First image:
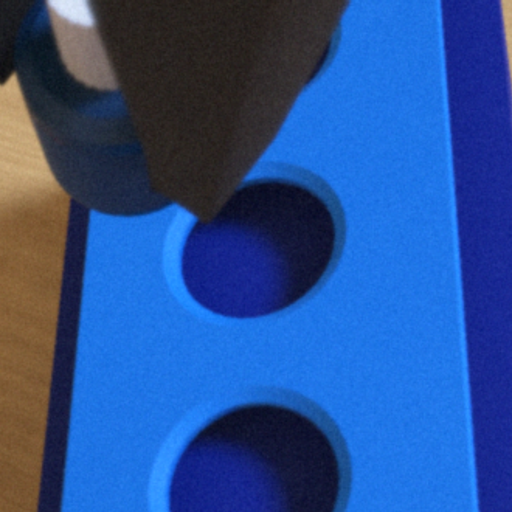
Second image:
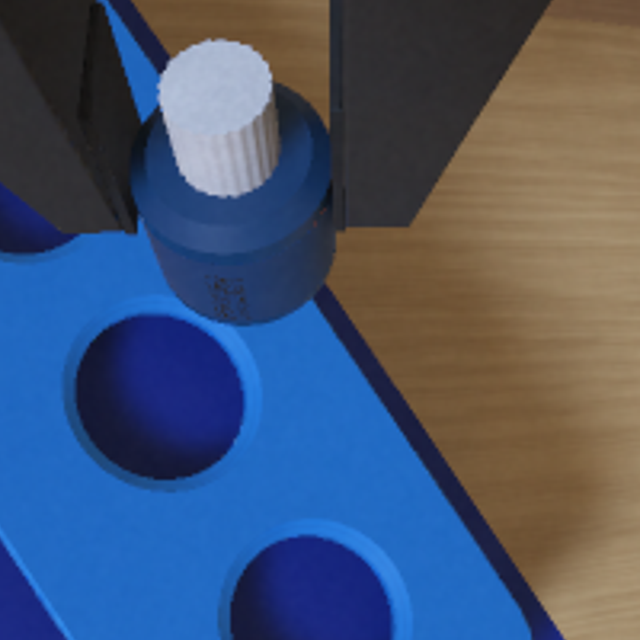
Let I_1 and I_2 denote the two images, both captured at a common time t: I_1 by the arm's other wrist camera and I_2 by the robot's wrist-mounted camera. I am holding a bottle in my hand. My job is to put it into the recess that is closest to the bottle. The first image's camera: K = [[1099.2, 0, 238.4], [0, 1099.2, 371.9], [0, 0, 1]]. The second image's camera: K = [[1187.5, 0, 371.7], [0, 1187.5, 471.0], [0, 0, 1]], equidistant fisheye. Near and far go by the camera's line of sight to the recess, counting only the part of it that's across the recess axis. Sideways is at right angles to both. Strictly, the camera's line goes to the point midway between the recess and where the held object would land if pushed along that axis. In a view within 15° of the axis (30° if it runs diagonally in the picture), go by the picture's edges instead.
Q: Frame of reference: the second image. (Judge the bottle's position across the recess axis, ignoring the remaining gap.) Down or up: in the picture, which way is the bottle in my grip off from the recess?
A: up
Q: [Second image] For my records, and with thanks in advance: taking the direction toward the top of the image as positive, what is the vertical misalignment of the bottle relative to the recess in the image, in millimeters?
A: +7.5 mm
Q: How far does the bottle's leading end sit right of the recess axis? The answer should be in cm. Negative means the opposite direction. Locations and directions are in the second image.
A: +0.22
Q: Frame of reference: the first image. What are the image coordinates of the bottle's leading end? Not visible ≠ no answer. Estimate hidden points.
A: (129, 145)
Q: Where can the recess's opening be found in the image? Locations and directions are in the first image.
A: (252, 241)
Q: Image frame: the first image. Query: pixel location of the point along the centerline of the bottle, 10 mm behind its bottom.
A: (122, 107)
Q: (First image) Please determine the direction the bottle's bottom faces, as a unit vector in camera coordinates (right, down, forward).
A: [-0.01, 0.23, 0.97]
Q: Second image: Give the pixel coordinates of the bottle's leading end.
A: (248, 250)
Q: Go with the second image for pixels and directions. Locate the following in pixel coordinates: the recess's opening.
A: (164, 391)
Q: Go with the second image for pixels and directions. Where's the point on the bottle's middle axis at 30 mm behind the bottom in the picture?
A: (221, 118)
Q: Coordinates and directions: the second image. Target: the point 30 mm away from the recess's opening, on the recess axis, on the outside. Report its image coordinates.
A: (222, 313)
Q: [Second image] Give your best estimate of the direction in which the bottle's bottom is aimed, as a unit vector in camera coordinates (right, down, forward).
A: [-0.01, 0.23, 0.97]
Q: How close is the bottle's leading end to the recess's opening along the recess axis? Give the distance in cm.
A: 3.21 cm
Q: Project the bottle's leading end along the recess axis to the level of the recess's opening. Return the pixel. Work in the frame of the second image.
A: (182, 342)
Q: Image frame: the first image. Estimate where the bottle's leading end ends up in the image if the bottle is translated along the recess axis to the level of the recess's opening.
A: (211, 273)
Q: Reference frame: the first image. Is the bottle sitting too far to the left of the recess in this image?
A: Yes
